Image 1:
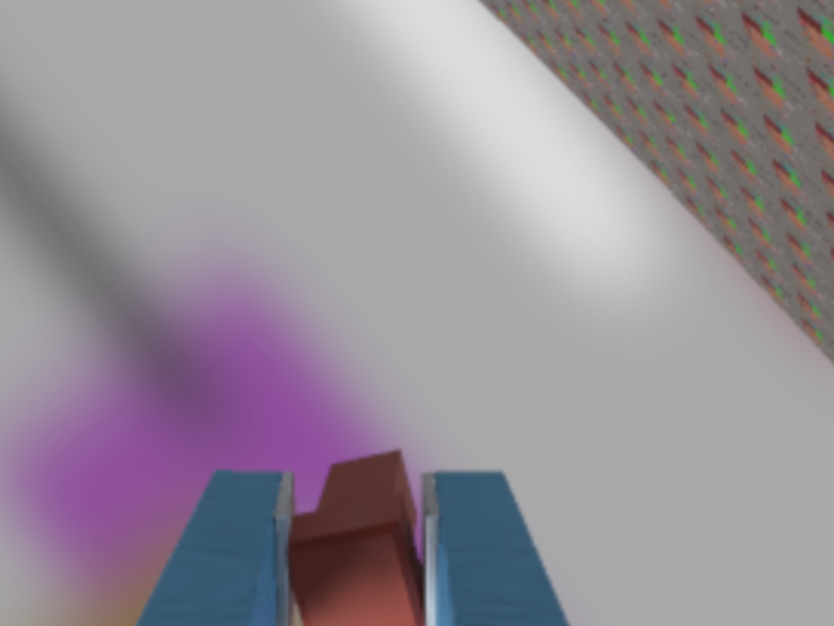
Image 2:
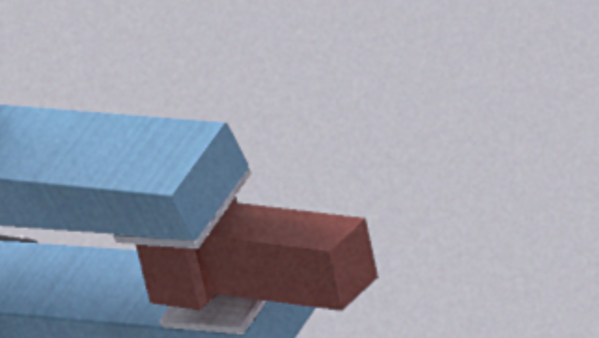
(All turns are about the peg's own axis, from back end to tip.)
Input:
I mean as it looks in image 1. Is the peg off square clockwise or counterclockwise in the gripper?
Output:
Counterclockwise

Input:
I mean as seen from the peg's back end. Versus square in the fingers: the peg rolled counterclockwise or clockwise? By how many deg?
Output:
Counterclockwise, 14.0 degrees

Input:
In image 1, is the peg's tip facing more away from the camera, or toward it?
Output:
Away

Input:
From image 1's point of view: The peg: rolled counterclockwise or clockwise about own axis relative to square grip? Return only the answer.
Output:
Counterclockwise

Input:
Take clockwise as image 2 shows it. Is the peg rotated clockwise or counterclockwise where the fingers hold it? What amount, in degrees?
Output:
Clockwise, 14.0 degrees
